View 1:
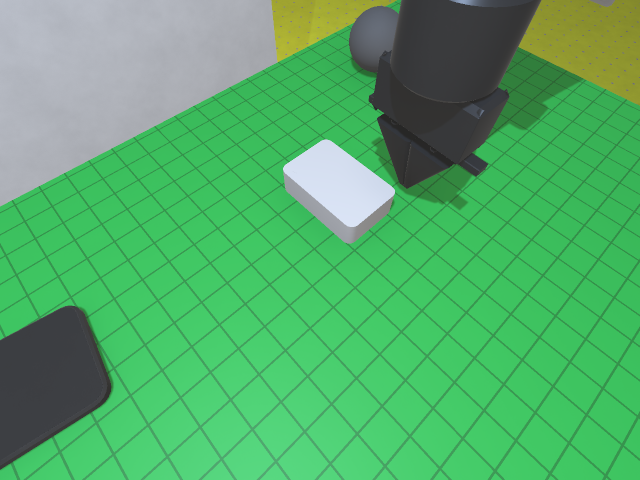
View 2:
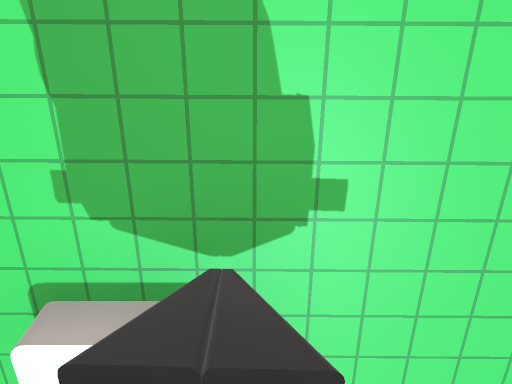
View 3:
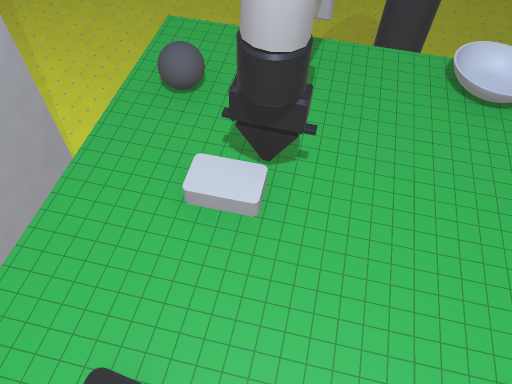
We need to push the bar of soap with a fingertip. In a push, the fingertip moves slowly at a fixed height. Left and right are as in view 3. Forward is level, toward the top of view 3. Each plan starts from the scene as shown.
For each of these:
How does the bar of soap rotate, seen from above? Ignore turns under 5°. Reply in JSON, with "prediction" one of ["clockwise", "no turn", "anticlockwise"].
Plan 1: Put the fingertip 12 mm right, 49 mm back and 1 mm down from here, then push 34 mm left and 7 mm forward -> {"prediction": "no turn"}
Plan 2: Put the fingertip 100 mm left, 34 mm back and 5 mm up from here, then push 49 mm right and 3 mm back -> {"prediction": "no turn"}
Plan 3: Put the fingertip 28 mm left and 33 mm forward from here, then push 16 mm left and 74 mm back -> {"prediction": "no turn"}
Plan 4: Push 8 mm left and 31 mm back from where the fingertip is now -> {"prediction": "clockwise"}
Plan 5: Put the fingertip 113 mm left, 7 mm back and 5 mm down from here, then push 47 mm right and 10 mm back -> {"prediction": "clockwise"}
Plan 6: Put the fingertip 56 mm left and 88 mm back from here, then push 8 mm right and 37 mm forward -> {"prediction": "no turn"}
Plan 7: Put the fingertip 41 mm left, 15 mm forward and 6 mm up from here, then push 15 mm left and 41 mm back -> {"prediction": "anticlockwise"}
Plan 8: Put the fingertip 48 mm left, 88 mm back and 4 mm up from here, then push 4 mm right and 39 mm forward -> {"prediction": "no turn"}
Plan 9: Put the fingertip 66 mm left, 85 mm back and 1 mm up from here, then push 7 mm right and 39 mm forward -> {"prediction": "clockwise"}
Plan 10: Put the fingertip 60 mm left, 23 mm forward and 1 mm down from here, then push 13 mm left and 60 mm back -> {"prediction": "anticlockwise"}
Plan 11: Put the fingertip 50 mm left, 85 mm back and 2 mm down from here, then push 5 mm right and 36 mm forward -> {"prediction": "no turn"}
